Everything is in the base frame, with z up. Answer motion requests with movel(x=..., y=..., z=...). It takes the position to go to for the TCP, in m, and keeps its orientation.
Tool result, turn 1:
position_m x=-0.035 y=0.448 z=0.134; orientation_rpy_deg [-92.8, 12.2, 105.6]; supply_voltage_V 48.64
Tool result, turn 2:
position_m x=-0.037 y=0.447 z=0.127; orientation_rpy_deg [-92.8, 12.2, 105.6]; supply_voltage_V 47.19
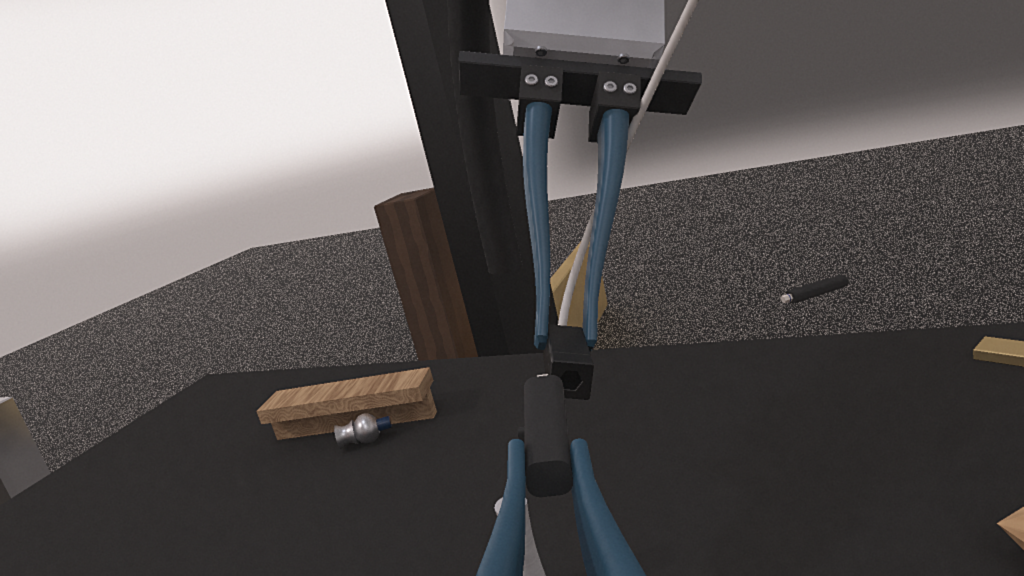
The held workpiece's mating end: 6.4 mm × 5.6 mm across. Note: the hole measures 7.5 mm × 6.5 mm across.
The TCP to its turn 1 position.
movel(x=-0.035, y=0.448, z=0.134)
